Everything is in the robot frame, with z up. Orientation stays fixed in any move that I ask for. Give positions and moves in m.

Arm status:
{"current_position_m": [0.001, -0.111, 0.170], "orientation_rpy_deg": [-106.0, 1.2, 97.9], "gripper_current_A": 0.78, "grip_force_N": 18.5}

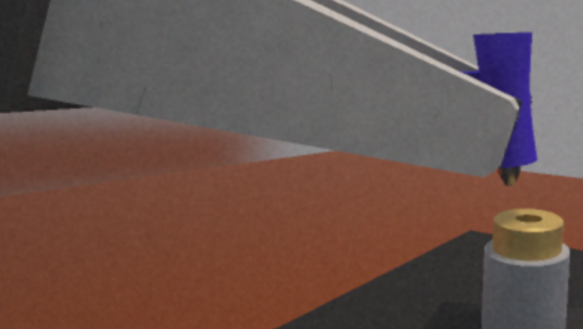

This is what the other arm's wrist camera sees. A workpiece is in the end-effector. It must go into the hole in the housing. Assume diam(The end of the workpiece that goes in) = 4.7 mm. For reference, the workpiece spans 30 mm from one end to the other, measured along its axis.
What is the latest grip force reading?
18.5 N
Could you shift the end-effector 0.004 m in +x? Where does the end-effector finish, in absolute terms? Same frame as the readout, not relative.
[0.005, -0.111, 0.170]
